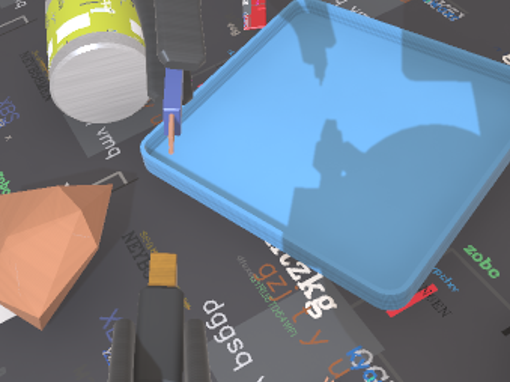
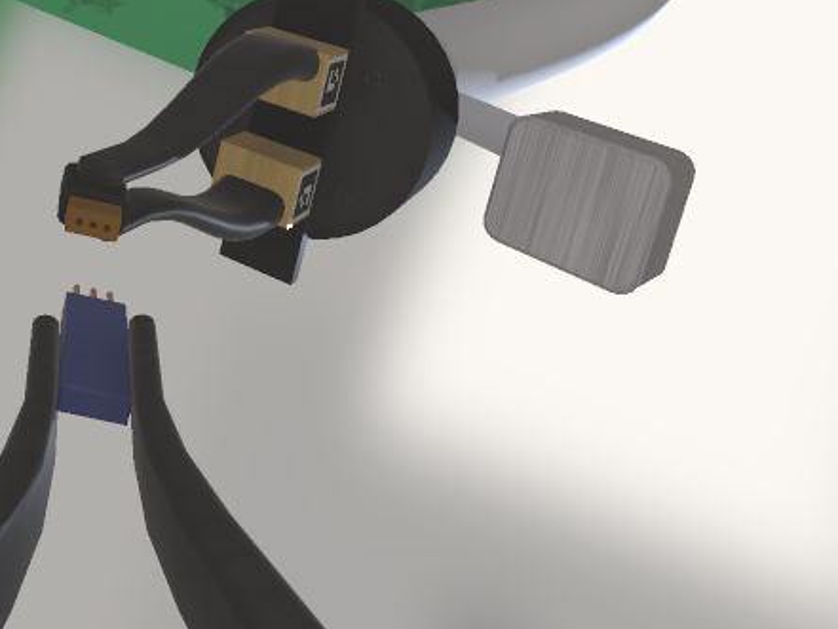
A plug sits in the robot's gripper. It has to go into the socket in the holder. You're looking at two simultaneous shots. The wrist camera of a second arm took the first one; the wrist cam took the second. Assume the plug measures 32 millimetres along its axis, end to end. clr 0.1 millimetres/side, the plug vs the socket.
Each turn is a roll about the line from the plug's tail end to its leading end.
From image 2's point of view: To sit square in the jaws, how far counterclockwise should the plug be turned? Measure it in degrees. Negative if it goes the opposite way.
13
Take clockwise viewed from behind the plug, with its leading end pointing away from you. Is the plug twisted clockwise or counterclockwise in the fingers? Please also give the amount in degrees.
13 degrees clockwise
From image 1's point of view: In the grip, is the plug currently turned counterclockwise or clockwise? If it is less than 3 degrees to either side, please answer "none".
counterclockwise
